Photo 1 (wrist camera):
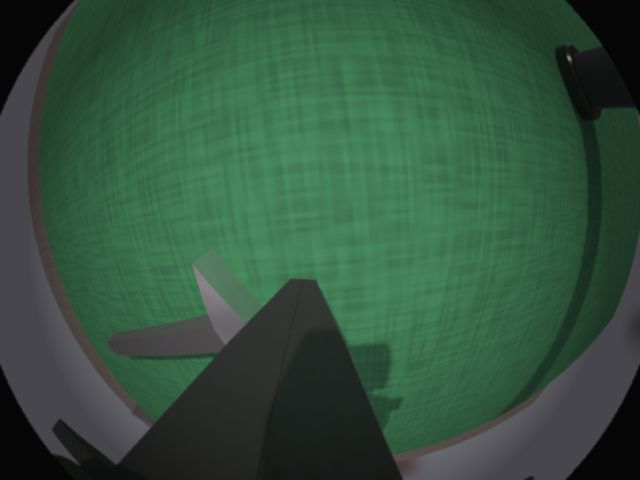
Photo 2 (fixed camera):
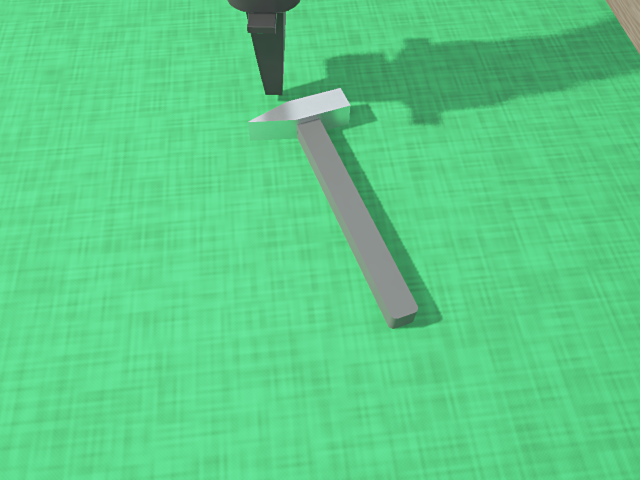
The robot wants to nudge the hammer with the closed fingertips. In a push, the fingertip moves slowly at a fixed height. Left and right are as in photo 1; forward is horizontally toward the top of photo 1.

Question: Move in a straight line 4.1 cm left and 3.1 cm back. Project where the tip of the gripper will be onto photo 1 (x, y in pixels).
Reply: (242, 327)

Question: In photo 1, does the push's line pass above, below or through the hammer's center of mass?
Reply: Through it

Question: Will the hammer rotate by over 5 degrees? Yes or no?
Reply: No

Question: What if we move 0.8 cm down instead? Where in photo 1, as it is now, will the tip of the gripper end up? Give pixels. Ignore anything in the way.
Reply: (304, 284)
